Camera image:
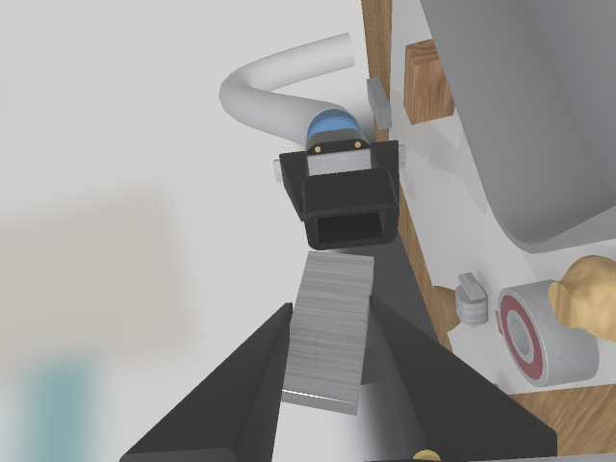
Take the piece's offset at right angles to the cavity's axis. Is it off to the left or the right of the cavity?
left

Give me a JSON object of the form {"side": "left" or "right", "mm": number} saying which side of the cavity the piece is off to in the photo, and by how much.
{"side": "left", "mm": 7}

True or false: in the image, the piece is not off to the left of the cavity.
False

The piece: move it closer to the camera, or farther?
Farther

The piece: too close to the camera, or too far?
Too close

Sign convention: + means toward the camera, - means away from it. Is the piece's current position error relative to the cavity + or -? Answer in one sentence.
The error is +.

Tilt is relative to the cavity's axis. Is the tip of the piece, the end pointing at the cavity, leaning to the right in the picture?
Yes
